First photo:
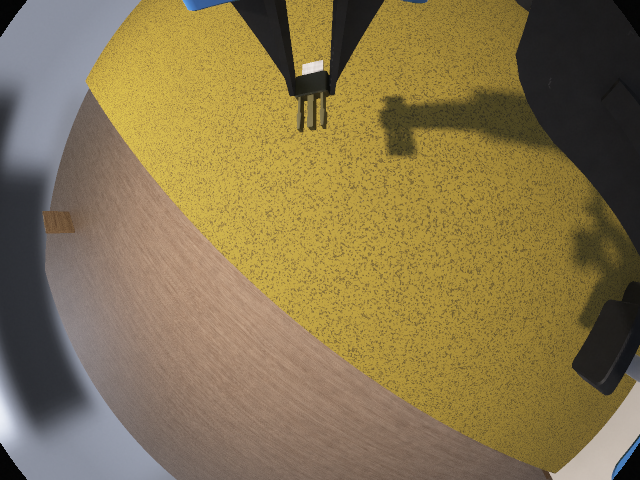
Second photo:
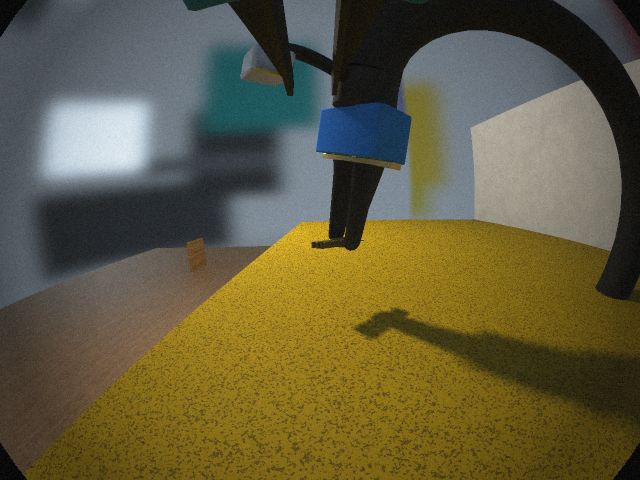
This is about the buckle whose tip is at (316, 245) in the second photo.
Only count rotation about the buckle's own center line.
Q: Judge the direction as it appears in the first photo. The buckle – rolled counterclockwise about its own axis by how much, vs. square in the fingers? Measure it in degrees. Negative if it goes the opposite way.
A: 19
